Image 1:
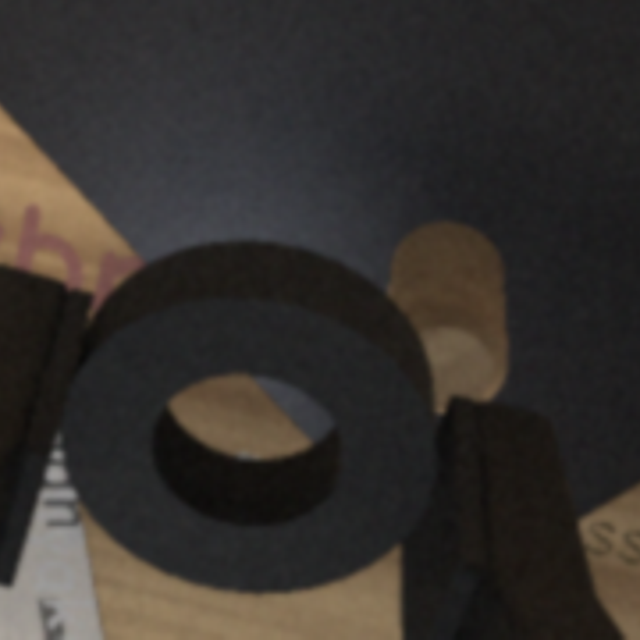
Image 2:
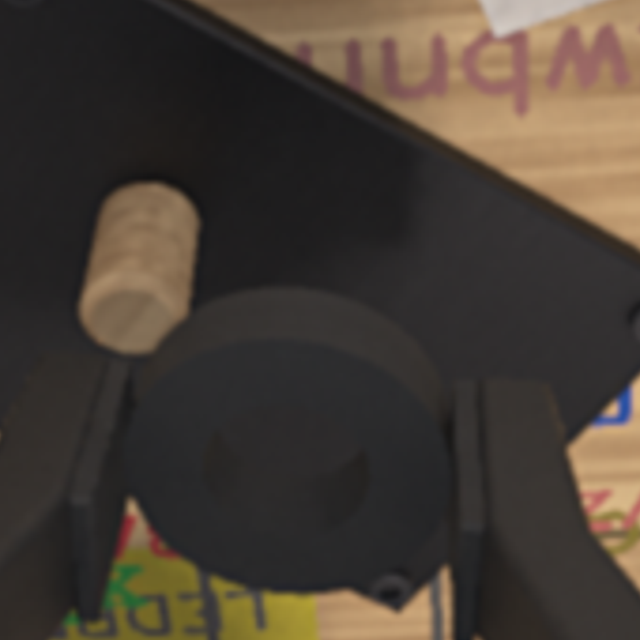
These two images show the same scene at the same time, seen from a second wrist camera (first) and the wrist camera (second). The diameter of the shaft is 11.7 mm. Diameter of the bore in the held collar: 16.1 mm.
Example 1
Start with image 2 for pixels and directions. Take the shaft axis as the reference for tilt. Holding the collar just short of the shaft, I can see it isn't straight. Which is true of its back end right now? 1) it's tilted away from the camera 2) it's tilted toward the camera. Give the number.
2
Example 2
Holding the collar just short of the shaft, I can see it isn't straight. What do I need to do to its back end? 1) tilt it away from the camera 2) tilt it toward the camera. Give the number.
1
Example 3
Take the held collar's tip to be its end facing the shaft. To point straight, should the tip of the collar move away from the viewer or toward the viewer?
toward
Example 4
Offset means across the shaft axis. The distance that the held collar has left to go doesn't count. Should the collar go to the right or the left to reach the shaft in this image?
The left
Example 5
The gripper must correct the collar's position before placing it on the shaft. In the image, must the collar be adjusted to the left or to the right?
To the left
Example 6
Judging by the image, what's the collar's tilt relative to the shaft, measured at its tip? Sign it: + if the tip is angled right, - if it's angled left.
5°
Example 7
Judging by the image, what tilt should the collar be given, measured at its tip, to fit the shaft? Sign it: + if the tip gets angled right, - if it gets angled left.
-5°
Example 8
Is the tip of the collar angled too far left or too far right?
Too far right
